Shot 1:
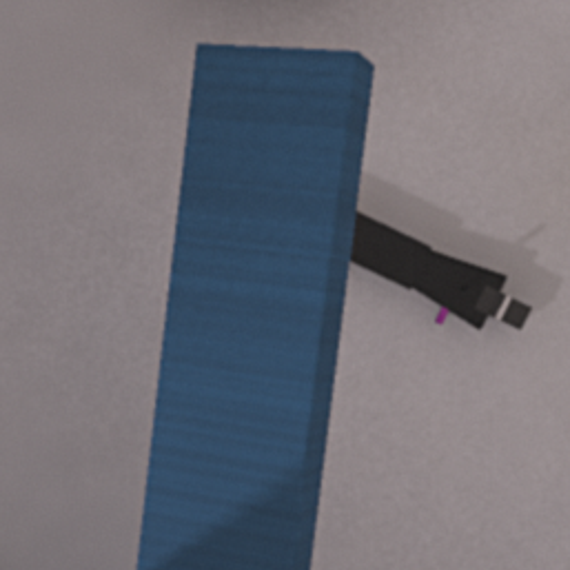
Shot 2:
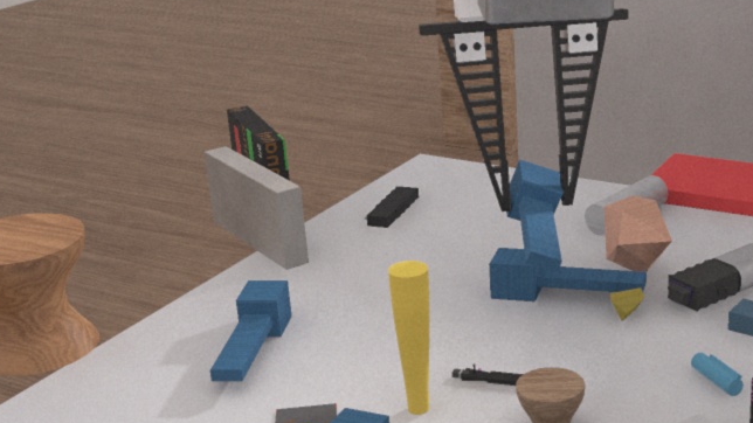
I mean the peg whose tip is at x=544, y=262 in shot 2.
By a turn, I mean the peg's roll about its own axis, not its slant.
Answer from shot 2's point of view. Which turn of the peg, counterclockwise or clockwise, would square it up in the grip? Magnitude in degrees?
Counterclockwise, 22 degrees
